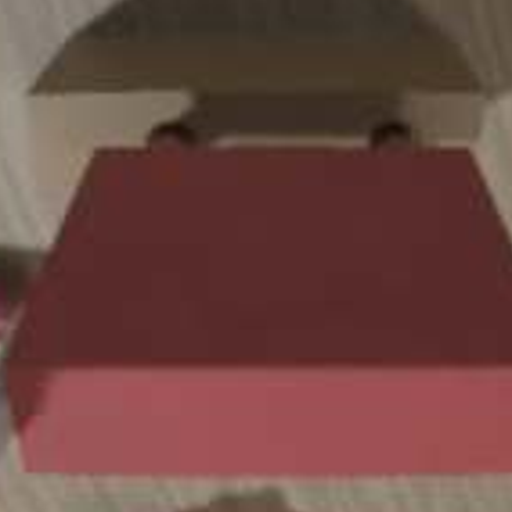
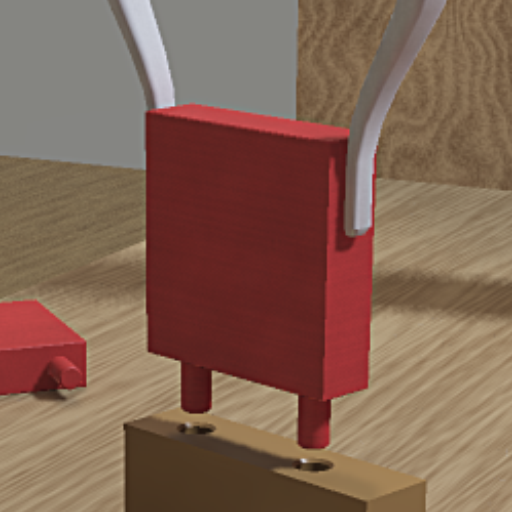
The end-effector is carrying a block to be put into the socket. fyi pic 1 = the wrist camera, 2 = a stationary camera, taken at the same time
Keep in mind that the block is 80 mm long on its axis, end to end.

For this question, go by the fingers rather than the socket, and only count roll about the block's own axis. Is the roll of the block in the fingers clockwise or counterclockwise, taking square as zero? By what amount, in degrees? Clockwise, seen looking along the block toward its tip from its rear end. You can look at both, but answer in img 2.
0°
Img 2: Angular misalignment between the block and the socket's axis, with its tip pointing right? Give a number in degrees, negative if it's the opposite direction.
0
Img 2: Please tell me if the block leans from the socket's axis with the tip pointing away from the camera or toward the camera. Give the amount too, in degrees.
0°
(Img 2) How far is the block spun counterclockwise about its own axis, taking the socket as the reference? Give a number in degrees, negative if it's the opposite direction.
0
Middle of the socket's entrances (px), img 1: [282, 144]
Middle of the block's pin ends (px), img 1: [282, 154]
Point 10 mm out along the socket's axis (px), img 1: [282, 164]
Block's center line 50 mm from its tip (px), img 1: [282, 292]
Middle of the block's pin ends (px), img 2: [253, 427]
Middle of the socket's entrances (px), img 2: [253, 446]
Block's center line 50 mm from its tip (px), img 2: [255, 240]
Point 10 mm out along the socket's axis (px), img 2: [253, 410]
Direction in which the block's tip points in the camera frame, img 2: [0.01, 0.92, 0.38]
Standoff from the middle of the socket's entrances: 5 mm
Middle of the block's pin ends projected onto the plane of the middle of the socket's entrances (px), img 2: [253, 446]
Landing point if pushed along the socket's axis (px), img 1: [282, 144]
